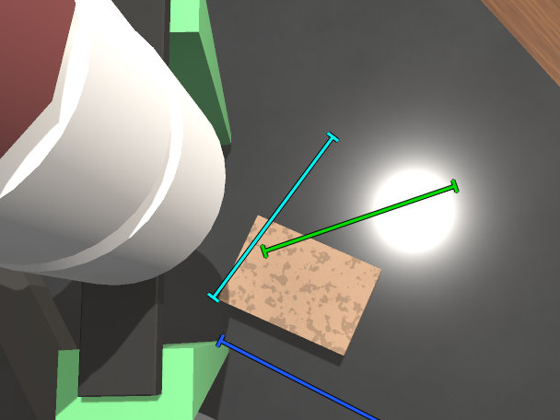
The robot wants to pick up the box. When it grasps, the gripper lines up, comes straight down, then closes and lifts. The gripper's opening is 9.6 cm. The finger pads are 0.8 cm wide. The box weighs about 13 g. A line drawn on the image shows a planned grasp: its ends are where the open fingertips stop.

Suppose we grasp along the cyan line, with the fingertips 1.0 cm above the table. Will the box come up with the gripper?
No.
